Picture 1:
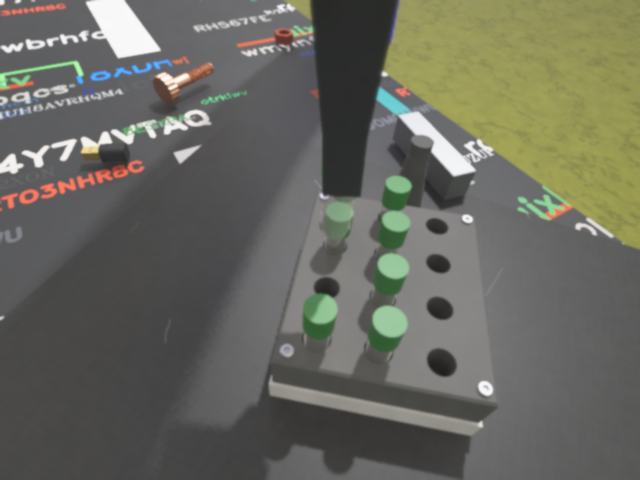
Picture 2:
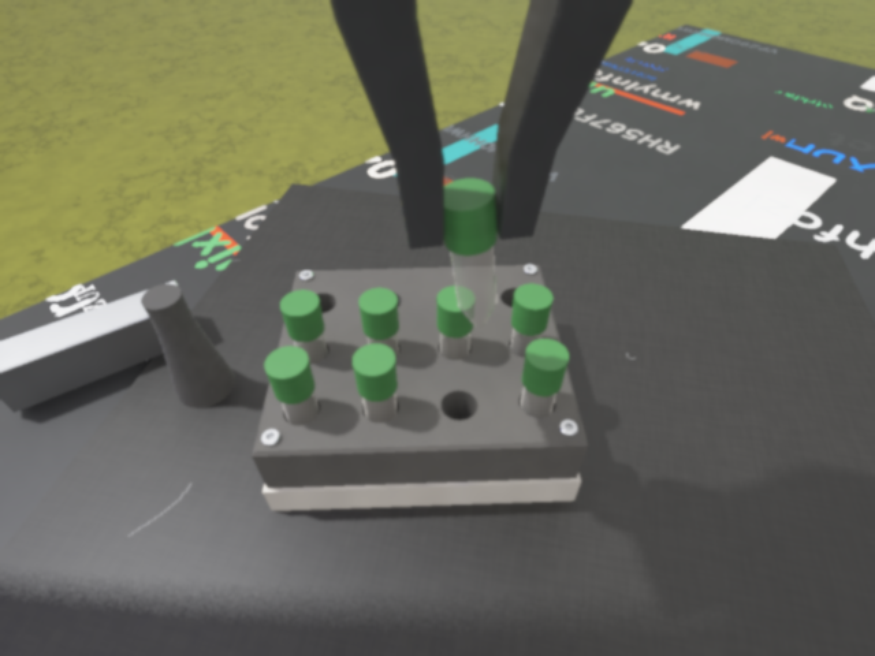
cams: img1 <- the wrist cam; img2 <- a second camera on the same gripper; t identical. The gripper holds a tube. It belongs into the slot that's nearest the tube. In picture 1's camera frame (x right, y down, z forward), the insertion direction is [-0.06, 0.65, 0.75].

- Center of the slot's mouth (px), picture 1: (326, 287)
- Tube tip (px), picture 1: (333, 244)
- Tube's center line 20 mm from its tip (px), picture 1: (337, 203)
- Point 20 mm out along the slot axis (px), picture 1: (330, 261)
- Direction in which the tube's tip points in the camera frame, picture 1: [-0.05, 0.75, 0.66]
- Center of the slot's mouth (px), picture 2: (459, 405)
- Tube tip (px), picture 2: (479, 324)
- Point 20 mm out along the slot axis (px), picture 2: (460, 366)
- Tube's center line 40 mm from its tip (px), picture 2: (467, 209)
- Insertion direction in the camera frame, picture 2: [0.01, 0.70, 0.71]
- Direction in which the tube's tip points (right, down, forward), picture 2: [0.13, 0.67, 0.73]
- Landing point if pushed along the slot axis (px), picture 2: (474, 403)
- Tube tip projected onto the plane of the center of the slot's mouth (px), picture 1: (326, 297)
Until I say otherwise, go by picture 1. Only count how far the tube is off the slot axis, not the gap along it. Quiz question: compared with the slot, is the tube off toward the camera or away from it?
Toward it
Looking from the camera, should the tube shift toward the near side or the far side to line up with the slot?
Far side
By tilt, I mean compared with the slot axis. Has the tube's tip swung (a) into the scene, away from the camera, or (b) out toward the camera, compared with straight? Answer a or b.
b
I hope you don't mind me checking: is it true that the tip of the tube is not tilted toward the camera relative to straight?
No
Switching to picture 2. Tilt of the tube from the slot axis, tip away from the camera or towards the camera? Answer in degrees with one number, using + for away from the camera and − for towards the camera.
2
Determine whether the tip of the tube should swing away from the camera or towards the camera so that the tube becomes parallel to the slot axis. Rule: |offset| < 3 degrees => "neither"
neither
